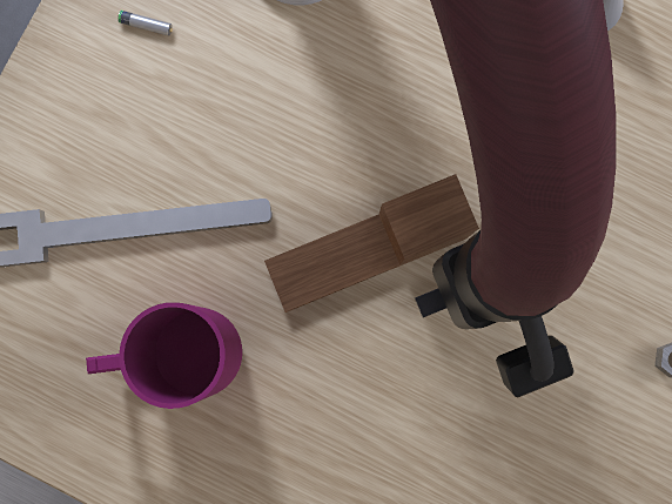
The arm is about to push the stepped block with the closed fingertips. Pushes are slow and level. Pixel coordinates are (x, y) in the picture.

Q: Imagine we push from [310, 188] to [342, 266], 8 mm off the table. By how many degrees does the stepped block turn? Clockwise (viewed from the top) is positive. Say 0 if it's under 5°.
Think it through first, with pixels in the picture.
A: In the picture, it goes mostly down.
The center of mass is at [401, 233].
The push's line passes left of the center of mass.
Pushing down, left of the center of mass, turns it counterclockwise.
Answer: -27
